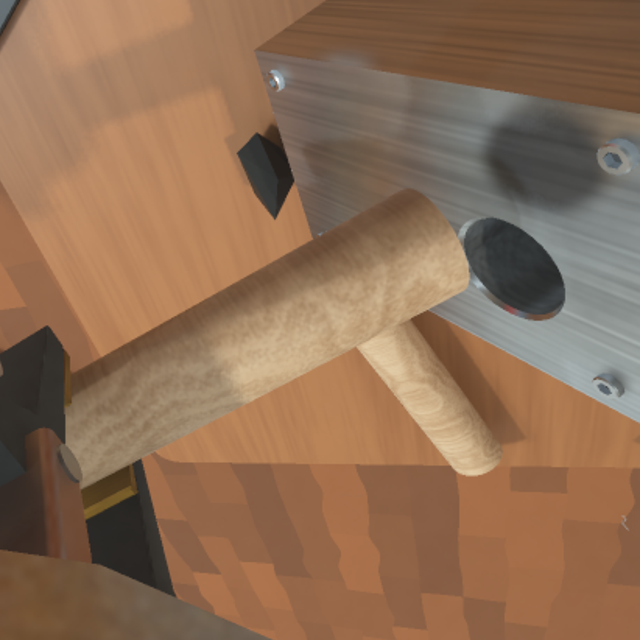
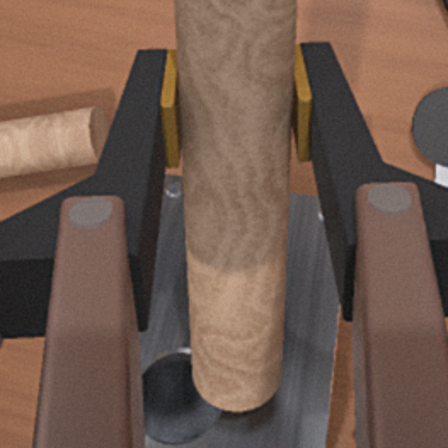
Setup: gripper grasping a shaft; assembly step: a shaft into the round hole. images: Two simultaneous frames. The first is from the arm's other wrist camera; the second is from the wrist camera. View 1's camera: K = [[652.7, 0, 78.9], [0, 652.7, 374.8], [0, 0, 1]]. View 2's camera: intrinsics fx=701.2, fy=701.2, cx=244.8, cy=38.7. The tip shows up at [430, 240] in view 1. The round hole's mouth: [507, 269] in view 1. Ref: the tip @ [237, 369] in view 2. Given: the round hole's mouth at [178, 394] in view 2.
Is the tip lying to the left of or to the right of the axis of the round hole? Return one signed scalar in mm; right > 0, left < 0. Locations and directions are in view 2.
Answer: +12
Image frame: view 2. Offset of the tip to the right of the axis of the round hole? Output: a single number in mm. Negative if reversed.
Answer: +12
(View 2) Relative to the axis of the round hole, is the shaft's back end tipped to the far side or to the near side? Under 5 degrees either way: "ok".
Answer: Far side
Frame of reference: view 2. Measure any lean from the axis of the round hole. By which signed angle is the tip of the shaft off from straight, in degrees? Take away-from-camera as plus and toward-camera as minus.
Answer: -11°
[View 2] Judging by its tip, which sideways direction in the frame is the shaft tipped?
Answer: Left
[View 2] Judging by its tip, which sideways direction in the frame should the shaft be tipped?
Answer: Right
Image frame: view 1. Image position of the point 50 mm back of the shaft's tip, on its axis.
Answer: [141, 396]
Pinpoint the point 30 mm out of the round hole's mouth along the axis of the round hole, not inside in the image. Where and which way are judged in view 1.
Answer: [352, 377]
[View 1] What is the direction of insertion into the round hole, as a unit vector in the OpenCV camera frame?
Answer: [0.82, -0.57, 0.00]
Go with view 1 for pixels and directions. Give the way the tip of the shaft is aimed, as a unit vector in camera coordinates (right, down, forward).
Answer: [0.86, -0.48, -0.18]
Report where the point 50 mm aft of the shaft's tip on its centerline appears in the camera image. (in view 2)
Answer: [236, 171]
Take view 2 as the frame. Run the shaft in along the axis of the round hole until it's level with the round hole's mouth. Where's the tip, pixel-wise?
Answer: [238, 392]
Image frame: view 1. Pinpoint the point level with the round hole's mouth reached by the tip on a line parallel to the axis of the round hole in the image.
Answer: [486, 202]
